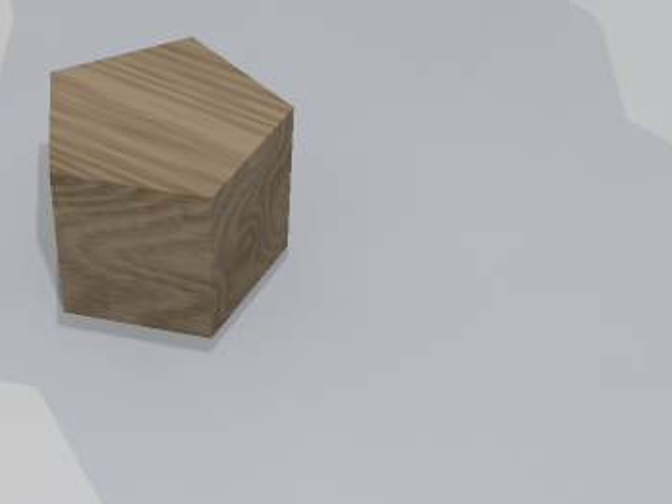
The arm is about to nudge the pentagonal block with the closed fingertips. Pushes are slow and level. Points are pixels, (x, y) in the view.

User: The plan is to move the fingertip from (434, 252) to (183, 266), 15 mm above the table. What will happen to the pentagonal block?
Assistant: It slides, and turns clockwise by about 30° (seen from above).
